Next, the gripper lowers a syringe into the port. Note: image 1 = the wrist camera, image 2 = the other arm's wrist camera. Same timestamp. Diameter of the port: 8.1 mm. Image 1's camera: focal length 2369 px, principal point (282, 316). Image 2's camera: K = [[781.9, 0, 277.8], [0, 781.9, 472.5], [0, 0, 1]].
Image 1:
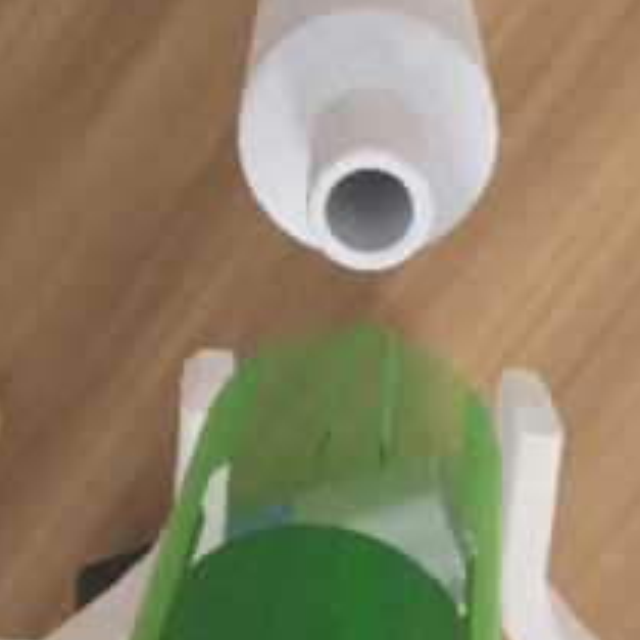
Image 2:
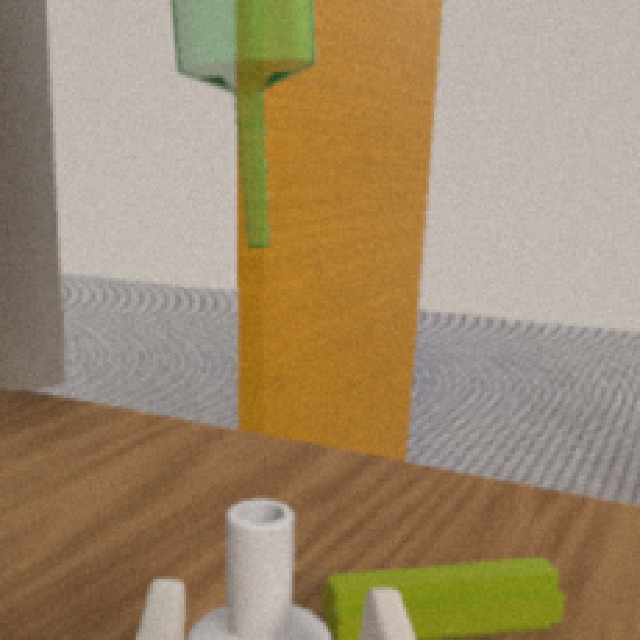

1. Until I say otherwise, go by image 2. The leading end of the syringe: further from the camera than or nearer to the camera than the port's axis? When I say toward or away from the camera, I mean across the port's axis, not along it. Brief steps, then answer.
Image 2: tip at (258, 246), port at (260, 512)
Image 1: tip at (372, 341), port at (369, 211)
Let g be the gap along the axis, d the offset away from image 2's camera, and s the offset to the right in image 2
s ≈ -0.4 mm
In image 2 it looks 40.5 mm out along the axis: 0.91 g + 0.42 d = 40.5
In image 1 it looks 9.5 mm out along the axis: 0.3 g - 0.95 d + 0.11 s = 9.5
Solving: g = 42.9 mm, d = 3.5 mm
Answer: further
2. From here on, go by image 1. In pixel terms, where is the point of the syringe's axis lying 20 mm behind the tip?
(352, 447)
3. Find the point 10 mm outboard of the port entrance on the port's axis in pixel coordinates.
(370, 245)
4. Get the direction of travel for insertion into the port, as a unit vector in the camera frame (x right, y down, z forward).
[0.03, -0.34, 0.94]
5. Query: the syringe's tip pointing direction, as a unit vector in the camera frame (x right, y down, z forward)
[0.10, -0.33, 0.94]
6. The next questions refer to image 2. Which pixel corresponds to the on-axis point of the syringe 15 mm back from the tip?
(251, 139)
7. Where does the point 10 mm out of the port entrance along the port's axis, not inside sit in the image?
(260, 457)
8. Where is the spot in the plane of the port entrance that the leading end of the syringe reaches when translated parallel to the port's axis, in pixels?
(257, 503)
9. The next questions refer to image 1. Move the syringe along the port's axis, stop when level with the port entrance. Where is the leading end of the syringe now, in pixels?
(368, 172)
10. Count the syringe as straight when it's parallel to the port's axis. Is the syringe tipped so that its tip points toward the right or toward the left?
Its tip points toward the right.
